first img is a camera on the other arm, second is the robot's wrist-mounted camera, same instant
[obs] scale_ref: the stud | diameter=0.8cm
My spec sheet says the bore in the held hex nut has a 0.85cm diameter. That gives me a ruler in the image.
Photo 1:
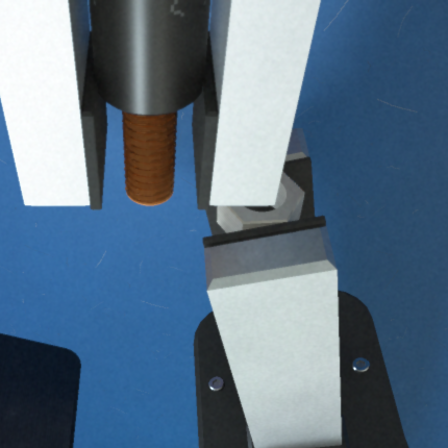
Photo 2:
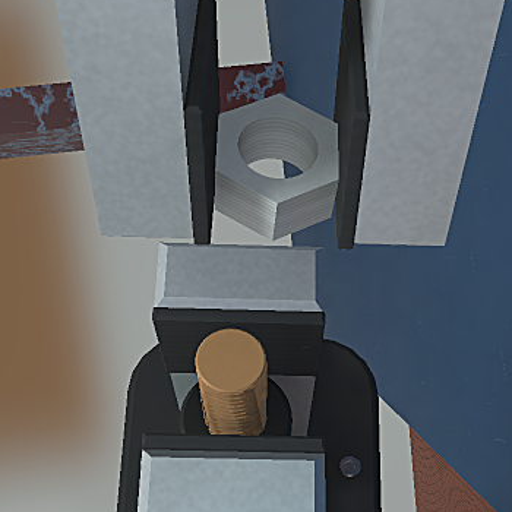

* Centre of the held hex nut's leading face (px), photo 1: [261, 193]
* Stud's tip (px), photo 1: [149, 190]
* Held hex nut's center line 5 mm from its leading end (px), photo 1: [258, 213]
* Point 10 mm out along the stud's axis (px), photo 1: [149, 233]
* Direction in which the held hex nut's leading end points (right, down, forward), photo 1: [-0.07, -0.54, -0.84]
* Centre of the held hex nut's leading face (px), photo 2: [273, 188]
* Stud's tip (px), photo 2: [230, 359]
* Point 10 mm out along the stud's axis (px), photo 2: [227, 318]
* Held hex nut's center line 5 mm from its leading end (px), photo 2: [276, 158]
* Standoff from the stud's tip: 4.5 mm
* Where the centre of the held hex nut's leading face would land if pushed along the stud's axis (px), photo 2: [272, 211]
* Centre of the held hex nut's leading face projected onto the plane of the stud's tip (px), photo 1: [265, 172]

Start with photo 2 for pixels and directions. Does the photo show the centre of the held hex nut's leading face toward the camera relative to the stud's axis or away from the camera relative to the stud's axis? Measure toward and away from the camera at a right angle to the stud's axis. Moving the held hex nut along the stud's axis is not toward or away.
Away

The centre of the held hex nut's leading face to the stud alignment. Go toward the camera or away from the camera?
Toward

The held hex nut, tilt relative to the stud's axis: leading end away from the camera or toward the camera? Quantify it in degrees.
Toward, 4°

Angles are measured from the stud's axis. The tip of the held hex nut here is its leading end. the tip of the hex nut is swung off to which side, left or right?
left

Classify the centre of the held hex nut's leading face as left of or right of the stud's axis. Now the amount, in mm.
Right, 5.1 mm

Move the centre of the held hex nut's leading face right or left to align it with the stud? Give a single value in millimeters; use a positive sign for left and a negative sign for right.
5.1
